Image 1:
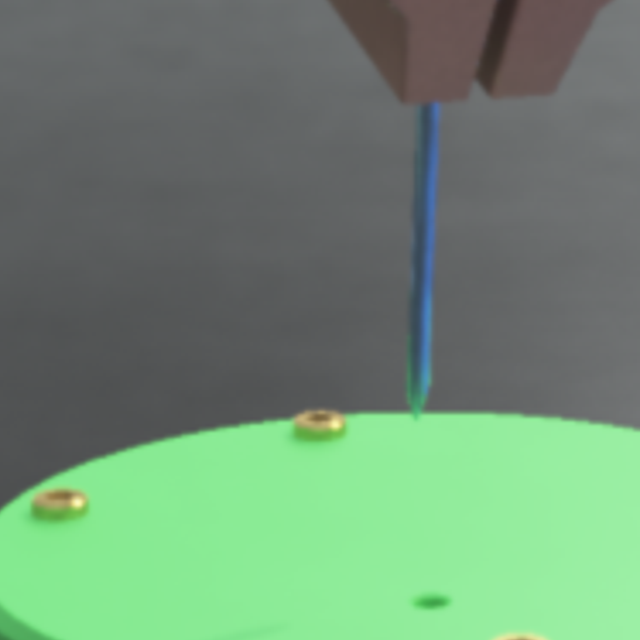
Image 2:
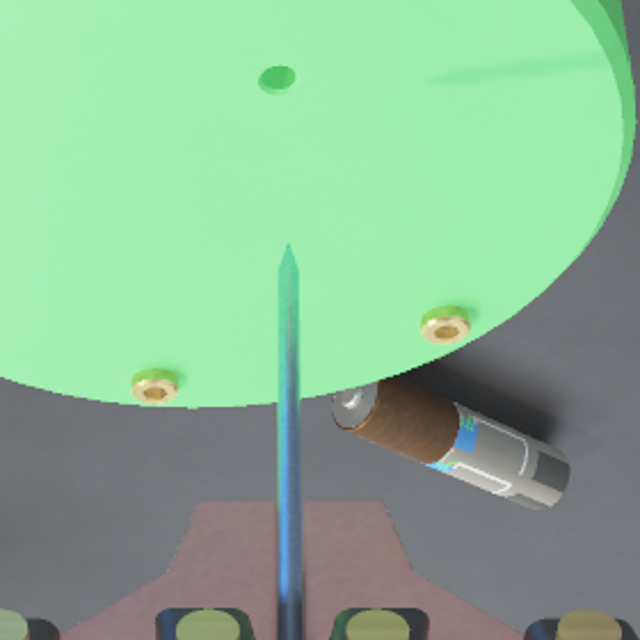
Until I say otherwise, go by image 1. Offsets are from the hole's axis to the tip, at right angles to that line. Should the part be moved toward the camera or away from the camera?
toward the camera

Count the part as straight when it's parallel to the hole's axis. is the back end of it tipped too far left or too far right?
right

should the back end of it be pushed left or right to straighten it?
left

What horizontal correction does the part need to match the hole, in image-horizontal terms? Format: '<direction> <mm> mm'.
right 1.1 mm

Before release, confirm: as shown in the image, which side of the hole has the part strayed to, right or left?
Left

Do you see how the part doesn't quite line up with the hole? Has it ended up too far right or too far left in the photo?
It's ended up too far left.
